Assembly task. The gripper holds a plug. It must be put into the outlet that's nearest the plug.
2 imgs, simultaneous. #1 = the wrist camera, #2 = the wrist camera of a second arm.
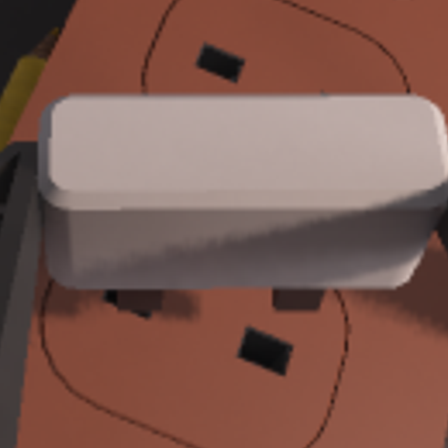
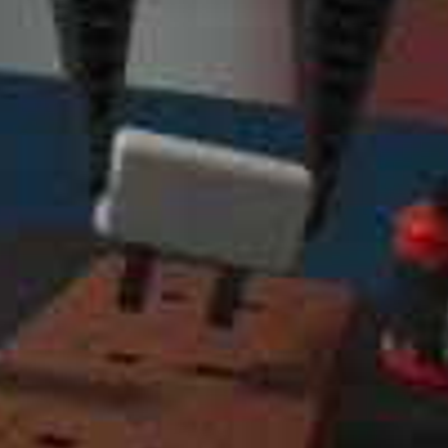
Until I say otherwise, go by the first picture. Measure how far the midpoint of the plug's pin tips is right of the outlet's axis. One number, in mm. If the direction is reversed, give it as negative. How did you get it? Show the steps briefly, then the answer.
Lower end at (216, 299), outlet at (198, 322)
Gap along the axis ≈ 11.8 mm
Pushed straight in, it lands at (195, 327)
Its miss has a component of 2.9 px left
Scale that way ≈ 6.42 px/mm
Offset = 2.9 / 6.42 = 0.5 mm
So: -0.5
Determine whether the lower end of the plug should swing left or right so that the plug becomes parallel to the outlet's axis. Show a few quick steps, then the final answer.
Lower end at (216, 299)
30 mm back along its center line: (235, 193)
If it were straight, that would be at (285, 209)
The difference has a component of 47.0 px left
At about 8.09 px/mm, that's 47.0 / 8.09 = 5.8 mm
Its upper end leans asin(5.8 / 30) = 11° that way, so its lower end points right
So: left
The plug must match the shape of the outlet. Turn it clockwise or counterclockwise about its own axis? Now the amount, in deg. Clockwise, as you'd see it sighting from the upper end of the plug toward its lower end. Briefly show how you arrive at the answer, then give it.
Across its lower end, its midline runs from (117, 300) to (316, 299)
Matched to the outlet, that would run from (122, 269) to (313, 331)
So it's rolled about 20° counterclockwise
So: clockwise, 20 deg
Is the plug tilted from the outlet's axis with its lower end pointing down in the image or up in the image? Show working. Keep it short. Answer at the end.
Lower end at (216, 299)
30 mm back along its center line: (235, 193)
If it were straight, that would be at (285, 209)
The difference has a component of 14.4 px up in the image
At about 7.56 px/mm, that's 14.4 / 7.56 = 1.9 mm
Its upper end leans asin(1.9 / 30) = 4° that way, so its lower end points down in the image
So: down
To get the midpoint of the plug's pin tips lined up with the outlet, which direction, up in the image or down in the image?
up
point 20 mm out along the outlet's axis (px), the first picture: (236, 272)
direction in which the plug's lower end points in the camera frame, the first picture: [0.01, 0.52, 0.85]
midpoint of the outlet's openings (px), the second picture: (168, 364)
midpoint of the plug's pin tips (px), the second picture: (172, 317)
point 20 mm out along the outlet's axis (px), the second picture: (173, 285)
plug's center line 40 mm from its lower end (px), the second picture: (216, 158)
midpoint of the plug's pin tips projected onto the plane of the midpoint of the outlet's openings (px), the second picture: (170, 363)
